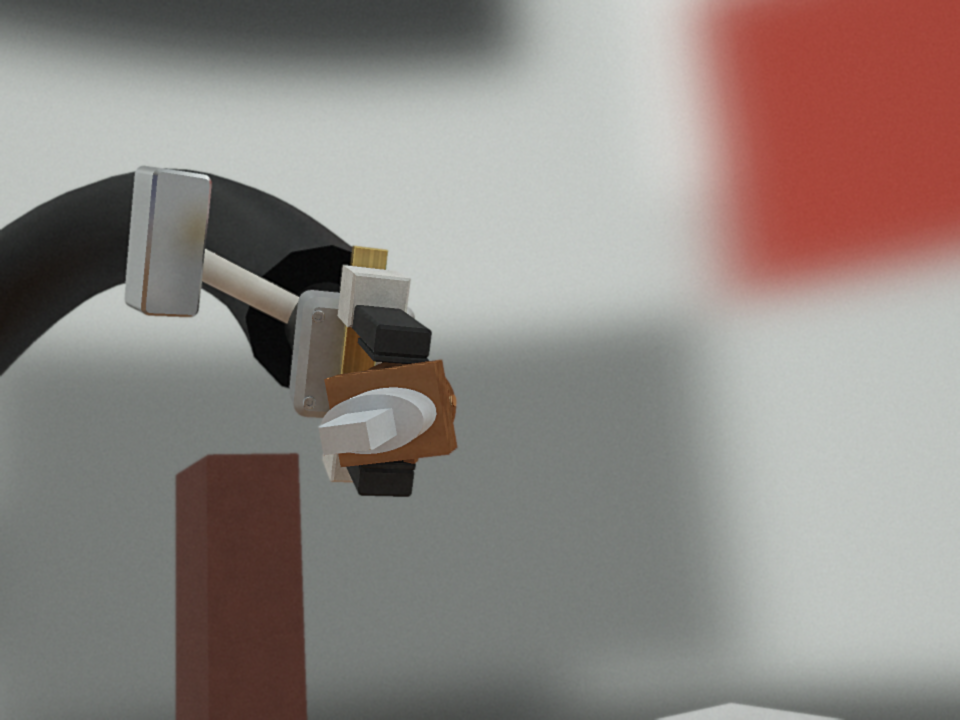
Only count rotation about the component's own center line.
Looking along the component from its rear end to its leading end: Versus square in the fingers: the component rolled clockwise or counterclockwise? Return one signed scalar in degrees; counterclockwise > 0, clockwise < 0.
-18
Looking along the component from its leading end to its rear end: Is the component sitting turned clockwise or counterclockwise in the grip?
Counterclockwise
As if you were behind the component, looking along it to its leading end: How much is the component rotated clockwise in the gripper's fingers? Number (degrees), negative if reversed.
18
